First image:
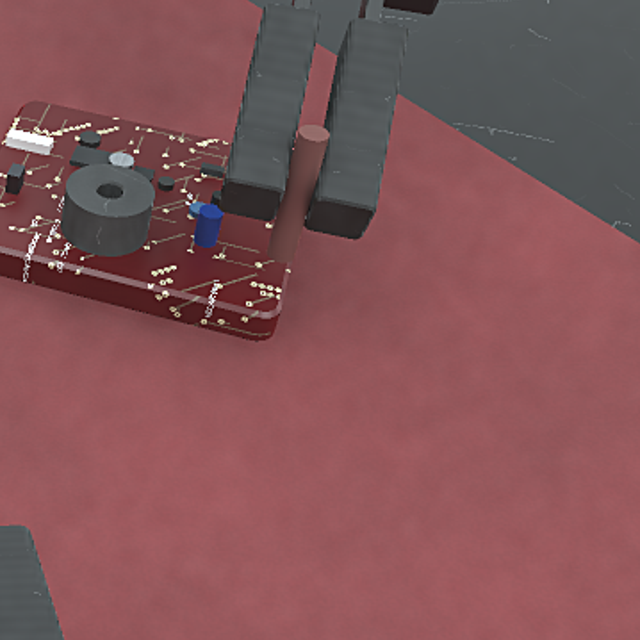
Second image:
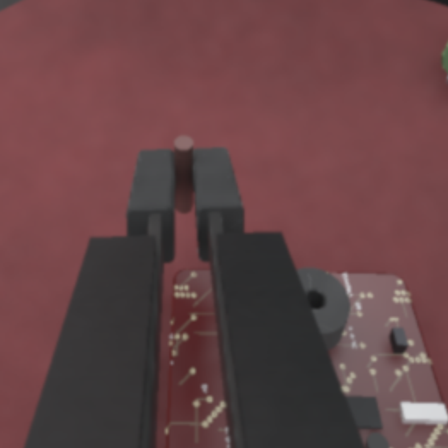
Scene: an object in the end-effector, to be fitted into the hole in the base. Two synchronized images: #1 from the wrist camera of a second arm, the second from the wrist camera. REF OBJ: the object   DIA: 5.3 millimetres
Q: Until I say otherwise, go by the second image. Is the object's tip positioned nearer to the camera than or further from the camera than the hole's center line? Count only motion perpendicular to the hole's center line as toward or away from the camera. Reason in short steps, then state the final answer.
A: The second image: tip at (184, 206), hole at (315, 298)
The first image: tip at (280, 254), hole at (110, 189)
Let g be the gap along the axis, d the offset away from the second image's camera, and s the offset to the right in the second image
s ≈ -40.3 mm
In the second image it looks 11.6 mm out along the axis: 0.51 g + 0.84 d + 0.19 s = 11.6
In the first image it looks -7.3 mm out along the axis: 0.81 g - 0.56 d + 0.17 s = -7.3
Solving: g = 10.8 mm, d = 16.4 mm
Answer: further
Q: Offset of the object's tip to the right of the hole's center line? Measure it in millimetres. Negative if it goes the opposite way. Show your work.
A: Tip at (184, 206), hole at (315, 298)
Gap along the axis ≈ 10.8 mm
Pushed straight in, it lands at (184, 227)
Its miss has a component of 136.3 px to the left
Scale that way ≈ 3.39 px/mm
Offset = 136.3 / 3.39 = 40.2 mm
Answer: -40.2
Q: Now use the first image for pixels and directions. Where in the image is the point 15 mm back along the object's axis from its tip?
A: (298, 191)
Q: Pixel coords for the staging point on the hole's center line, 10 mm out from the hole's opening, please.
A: (116, 151)
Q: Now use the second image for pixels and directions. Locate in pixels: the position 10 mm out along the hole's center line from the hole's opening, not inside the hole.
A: (319, 279)
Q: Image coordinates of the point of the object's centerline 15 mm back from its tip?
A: (183, 173)
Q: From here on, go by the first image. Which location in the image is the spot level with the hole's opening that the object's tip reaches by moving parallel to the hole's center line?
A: (268, 295)
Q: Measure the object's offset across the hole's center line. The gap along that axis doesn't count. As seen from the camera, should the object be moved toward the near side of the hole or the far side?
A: far
